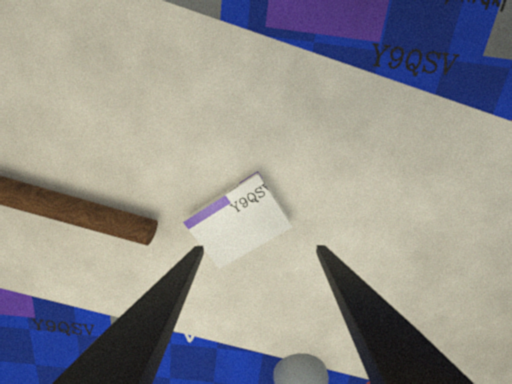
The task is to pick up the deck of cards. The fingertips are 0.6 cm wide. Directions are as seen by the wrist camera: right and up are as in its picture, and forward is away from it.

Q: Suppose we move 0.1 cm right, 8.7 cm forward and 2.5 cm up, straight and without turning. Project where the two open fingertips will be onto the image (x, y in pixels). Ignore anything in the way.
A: [225, 199] and [293, 199]

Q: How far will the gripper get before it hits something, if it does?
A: About 8.3 cm
